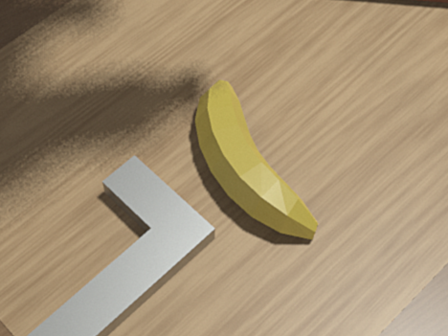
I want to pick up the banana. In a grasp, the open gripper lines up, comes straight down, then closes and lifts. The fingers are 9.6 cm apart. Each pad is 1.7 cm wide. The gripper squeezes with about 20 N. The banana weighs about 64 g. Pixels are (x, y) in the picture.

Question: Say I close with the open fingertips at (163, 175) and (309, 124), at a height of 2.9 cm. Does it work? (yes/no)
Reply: no
